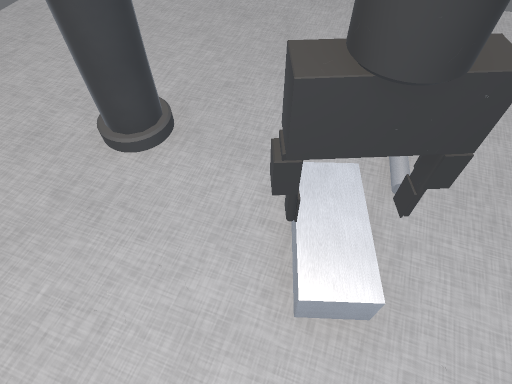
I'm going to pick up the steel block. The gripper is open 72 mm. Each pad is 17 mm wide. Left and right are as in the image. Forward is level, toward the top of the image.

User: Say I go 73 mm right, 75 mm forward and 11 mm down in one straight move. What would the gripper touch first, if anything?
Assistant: Nothing
